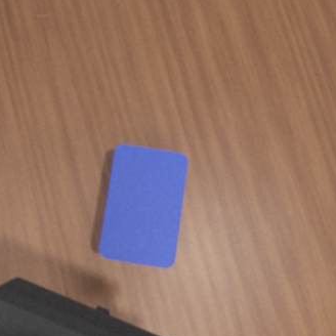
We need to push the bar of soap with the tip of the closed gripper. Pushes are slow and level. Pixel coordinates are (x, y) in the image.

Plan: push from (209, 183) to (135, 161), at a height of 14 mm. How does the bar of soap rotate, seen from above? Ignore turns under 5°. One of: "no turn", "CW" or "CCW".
CCW
